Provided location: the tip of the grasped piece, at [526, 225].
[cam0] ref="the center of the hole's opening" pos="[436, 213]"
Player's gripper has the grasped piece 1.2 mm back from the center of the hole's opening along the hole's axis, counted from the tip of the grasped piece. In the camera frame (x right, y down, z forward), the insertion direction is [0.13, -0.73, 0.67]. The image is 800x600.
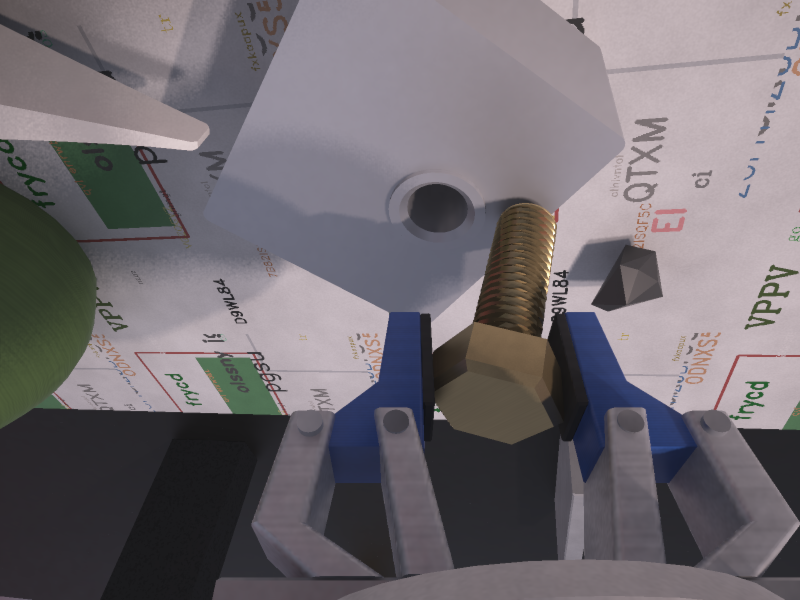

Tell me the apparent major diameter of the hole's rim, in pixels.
61
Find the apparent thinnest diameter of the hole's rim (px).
48
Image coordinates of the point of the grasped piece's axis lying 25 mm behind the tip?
[514, 290]
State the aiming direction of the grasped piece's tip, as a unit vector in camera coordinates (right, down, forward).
[0.27, -0.71, 0.65]
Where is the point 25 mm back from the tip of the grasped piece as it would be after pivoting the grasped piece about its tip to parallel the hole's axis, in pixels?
[529, 292]
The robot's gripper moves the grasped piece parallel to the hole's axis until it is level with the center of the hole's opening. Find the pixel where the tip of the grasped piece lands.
[526, 222]
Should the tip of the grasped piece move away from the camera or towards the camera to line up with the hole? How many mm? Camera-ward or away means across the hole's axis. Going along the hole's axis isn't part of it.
2 mm towards
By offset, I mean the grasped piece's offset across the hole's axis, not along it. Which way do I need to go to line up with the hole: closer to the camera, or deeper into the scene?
Closer to the camera.
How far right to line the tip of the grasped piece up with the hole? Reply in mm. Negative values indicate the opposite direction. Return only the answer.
-24
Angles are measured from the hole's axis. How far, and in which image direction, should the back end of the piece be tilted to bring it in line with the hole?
8° to the right
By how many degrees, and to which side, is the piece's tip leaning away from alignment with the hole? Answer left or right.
8 degrees, right
